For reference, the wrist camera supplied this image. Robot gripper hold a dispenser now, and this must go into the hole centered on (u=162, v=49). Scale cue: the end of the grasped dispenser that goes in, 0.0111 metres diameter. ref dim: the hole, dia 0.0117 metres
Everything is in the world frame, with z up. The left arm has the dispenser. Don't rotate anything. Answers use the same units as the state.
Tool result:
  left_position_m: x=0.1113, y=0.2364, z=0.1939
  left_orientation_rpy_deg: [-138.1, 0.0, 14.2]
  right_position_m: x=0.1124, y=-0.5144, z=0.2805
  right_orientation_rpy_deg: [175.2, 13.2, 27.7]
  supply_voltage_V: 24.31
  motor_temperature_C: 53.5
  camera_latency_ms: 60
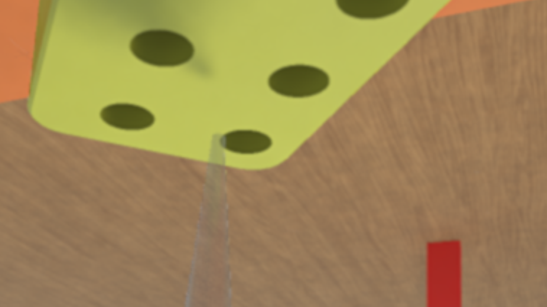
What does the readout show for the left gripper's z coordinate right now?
0.1939
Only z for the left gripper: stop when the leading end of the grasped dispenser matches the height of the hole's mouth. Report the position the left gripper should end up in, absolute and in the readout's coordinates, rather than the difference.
x=0.1113, y=0.2364, z=0.1836
